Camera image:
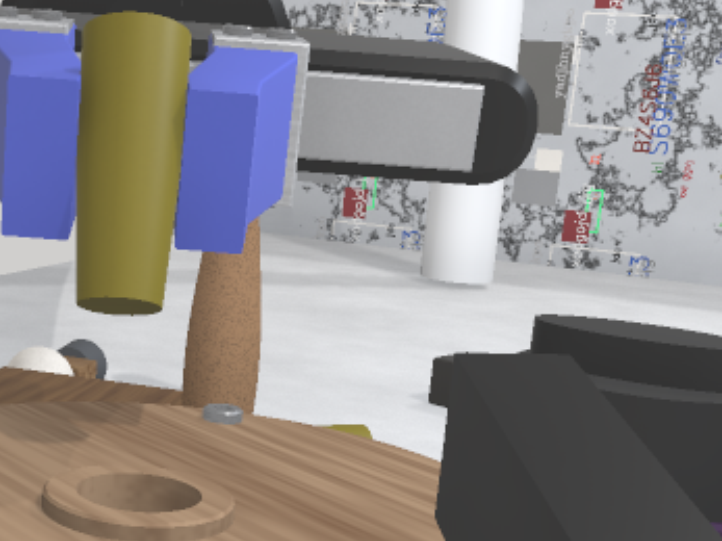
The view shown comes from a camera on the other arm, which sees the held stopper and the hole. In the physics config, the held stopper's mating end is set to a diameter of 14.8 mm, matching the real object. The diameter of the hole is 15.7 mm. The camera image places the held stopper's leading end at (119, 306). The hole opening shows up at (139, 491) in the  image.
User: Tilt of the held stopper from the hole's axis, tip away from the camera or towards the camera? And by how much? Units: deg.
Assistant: towards, 21°

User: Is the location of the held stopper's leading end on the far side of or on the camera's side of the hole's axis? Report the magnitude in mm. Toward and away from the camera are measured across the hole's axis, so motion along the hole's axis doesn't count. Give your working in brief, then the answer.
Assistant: Tip at (119, 306), hole at (139, 491)
Gap along the axis ≈ 19.2 mm
Pushed straight in, it lands at (109, 440)
Its miss has a component of 49.0 px away from the camera
Scale that way ≈ 2.13 px/mm
Offset = 49.0 / 2.13 = 23.0 mm
=> far side, 23.0 mm

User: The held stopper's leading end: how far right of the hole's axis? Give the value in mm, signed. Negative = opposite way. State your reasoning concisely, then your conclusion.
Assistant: Tip at (119, 306), hole at (139, 491)
Gap along the axis ≈ 19.2 mm
Pushed straight in, it lands at (109, 440)
Its miss has a component of 33.0 px left
Scale that way ≈ 7.54 px/mm
Offset = 33.0 / 7.54 = 4.4 mm
=> -4.4

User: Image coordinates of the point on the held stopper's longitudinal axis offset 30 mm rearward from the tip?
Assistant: (132, 100)

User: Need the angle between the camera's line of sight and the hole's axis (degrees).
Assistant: 72°

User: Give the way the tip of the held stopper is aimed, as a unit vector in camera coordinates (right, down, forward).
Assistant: [-0.06, 0.98, -0.17]
